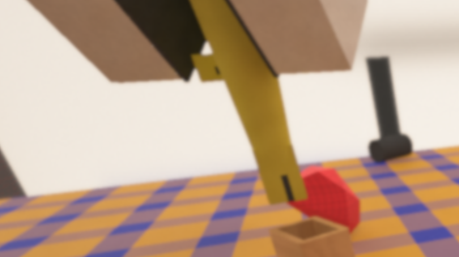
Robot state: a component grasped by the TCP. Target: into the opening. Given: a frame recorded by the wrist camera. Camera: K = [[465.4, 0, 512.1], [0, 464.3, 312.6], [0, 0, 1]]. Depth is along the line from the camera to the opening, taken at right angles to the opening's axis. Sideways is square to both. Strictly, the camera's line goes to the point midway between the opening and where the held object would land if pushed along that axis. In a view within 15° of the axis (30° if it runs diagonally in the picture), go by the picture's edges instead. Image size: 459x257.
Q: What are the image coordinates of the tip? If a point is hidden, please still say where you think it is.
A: (287, 197)

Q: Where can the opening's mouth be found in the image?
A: (308, 229)

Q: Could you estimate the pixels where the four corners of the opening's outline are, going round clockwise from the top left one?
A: (277, 228), (312, 219), (339, 229), (303, 240)

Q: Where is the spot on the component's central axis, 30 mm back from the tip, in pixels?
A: (233, 19)

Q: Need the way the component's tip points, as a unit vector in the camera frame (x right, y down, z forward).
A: [0.07, 0.88, 0.47]

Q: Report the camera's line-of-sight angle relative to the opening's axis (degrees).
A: 74°

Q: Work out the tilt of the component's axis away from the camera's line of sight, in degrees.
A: 79°

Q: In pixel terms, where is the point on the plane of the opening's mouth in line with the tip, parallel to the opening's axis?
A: (294, 222)

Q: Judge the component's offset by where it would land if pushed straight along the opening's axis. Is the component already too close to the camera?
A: No

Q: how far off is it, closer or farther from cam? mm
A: farther, 6.1 mm

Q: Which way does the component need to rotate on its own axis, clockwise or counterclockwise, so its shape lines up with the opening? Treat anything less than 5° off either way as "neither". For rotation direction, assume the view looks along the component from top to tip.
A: counterclockwise

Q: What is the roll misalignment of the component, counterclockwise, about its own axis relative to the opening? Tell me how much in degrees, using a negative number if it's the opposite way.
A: -21

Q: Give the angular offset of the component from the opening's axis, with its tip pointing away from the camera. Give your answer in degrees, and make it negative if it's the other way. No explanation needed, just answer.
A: -2

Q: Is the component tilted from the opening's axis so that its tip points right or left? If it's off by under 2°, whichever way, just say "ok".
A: ok
